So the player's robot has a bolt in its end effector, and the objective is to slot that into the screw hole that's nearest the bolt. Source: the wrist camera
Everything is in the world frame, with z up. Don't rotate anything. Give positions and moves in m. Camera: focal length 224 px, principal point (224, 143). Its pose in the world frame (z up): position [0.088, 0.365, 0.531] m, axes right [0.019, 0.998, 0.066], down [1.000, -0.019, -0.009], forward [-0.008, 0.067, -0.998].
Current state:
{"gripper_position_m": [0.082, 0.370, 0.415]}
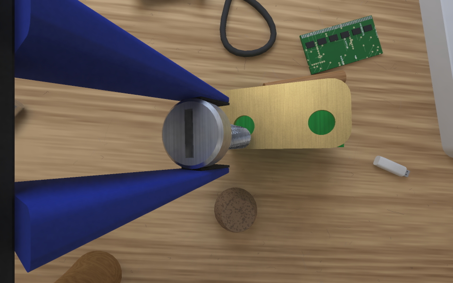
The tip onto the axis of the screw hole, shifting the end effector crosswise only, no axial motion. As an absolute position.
[0.073, 0.370, 0.415]
